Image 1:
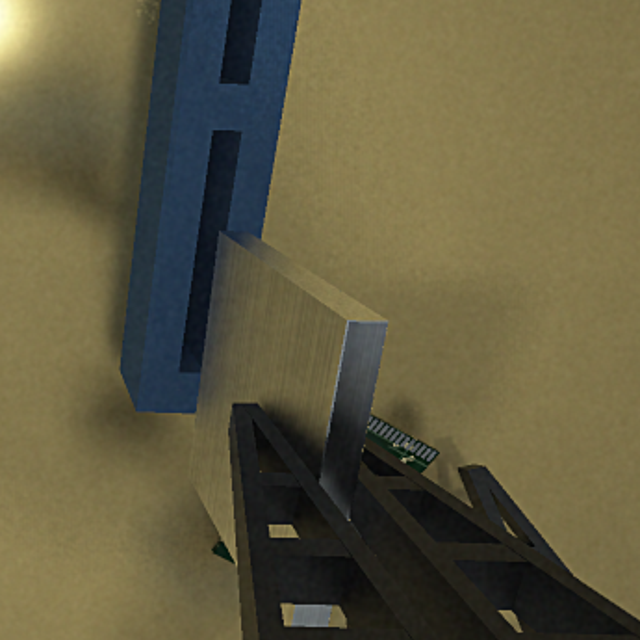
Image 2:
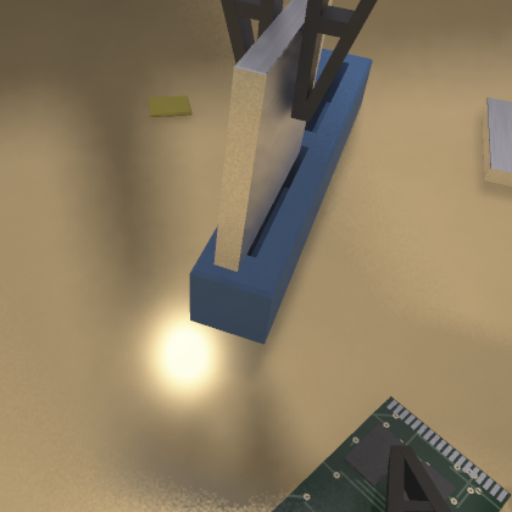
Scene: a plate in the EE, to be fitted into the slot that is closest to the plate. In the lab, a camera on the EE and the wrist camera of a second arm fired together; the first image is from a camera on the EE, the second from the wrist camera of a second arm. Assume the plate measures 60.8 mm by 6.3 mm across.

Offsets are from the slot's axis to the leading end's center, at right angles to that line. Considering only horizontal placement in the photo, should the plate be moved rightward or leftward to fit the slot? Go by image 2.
It should be moved rightward.
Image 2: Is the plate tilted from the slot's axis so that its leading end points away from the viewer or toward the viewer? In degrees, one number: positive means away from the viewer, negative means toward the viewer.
-2
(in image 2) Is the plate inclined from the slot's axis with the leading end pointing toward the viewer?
yes
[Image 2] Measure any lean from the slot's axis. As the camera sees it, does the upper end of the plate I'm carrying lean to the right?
Yes
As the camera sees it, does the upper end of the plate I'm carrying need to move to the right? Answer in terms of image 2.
No
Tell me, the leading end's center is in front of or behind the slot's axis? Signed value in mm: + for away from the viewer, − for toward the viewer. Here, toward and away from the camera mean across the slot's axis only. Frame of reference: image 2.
-19.7
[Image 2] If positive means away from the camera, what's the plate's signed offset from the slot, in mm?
-19.7 mm
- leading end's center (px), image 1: [215, 358]
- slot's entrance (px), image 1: [208, 258]
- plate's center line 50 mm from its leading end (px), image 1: [334, 501]
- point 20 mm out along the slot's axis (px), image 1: [239, 291]
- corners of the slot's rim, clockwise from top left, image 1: [212, 129], [242, 131], [204, 373], [178, 372]
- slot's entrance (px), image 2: [275, 193]
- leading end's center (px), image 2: [262, 201]
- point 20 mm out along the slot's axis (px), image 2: [283, 140]
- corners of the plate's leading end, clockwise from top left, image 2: [281, 147], [299, 152], [237, 272], [214, 264]
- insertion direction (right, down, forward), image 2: [-0.06, 0.64, 0.76]
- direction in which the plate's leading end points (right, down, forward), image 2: [-0.10, 0.67, 0.74]
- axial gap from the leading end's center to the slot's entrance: 12.0 mm
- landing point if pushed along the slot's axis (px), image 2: [258, 232]
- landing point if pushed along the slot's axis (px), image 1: [199, 335]
